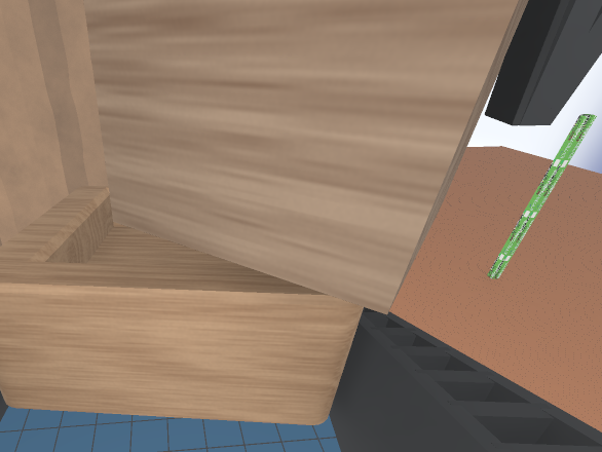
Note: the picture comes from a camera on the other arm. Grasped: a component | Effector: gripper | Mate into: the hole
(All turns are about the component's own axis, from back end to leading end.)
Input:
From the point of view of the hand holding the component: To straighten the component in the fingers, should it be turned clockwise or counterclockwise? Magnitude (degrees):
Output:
counterclockwise, 13°
